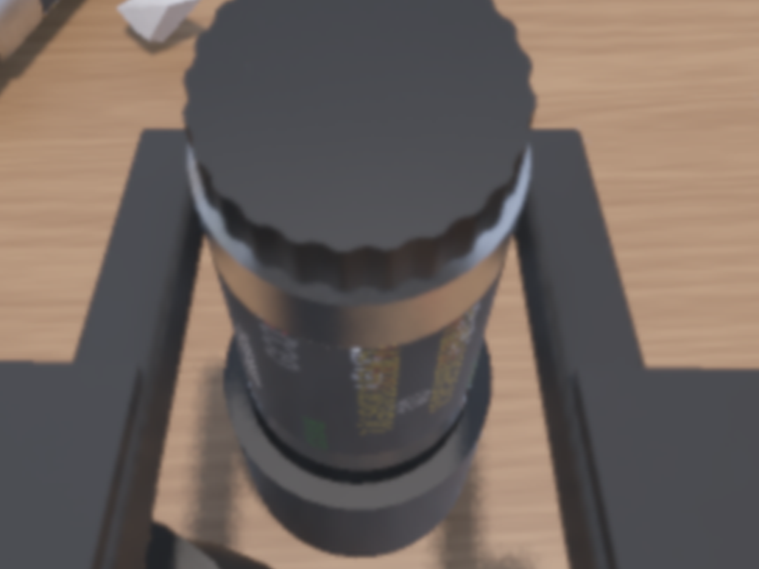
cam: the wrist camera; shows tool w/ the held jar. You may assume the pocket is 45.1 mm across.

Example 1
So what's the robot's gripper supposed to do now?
It's lined up and straight, so slide it straight in.
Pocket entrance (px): (357, 373)
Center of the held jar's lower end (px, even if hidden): (359, 361)
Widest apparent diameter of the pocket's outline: 223 px
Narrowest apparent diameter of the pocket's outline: 212 px
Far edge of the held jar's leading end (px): (358, 268)
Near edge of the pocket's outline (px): (358, 484)
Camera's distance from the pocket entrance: 23.6 cm
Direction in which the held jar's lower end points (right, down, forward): [0.04, 0.42, 0.91]
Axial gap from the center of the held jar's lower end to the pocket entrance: 7 mm
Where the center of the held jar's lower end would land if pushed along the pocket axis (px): (359, 372)
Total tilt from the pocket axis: 0°
